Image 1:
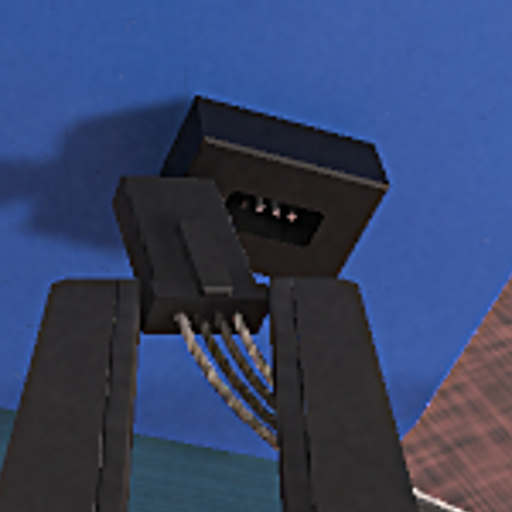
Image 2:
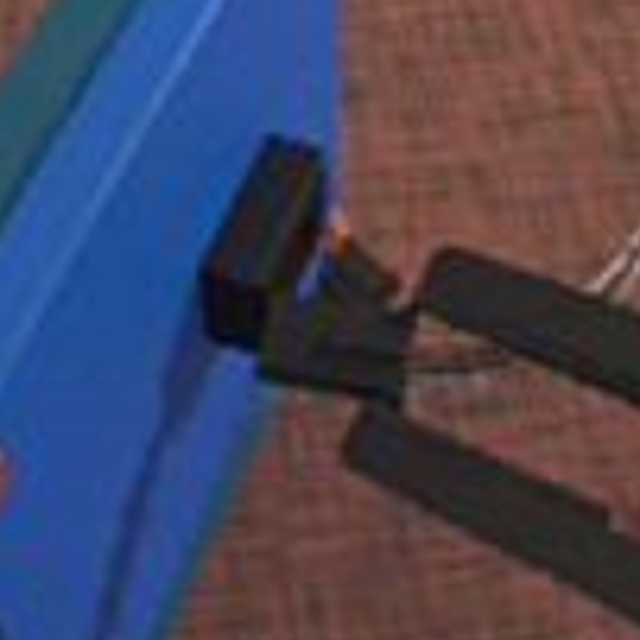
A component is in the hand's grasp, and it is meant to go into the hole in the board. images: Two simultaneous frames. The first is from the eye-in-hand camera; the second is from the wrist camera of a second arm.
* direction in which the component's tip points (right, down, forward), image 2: [-0.98, -0.17, 0.07]
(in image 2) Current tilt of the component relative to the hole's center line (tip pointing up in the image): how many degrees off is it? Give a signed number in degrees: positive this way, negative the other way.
-8
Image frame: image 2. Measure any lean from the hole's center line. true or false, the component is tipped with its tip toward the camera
true
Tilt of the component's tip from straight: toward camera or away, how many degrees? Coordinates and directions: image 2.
Toward, 6°
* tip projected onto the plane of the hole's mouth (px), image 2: [255, 333]
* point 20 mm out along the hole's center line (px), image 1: [302, 350]
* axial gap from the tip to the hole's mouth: 1.1 mm
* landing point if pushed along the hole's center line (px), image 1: [162, 184]
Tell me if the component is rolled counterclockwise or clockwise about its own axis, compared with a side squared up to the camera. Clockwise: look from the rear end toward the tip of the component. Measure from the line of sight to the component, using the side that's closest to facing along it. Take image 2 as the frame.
clockwise
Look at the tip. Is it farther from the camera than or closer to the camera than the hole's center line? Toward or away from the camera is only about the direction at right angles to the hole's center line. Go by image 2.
closer
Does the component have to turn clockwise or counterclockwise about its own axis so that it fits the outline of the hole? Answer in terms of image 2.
clockwise
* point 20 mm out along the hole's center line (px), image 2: [443, 300]
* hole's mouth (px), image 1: [270, 219]
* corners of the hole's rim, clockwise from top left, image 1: [231, 189], [326, 213], [307, 248], [213, 225]
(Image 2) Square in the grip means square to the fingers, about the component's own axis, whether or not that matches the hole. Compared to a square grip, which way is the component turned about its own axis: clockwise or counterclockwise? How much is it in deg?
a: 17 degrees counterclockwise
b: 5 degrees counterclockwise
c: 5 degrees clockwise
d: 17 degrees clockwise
d
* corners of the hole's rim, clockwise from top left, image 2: [312, 208], [312, 232], [279, 301], [278, 277]
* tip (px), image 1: [162, 190]
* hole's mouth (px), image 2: [295, 254]
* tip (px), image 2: [263, 335]
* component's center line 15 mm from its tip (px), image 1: [199, 291]
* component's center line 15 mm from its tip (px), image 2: [383, 355]
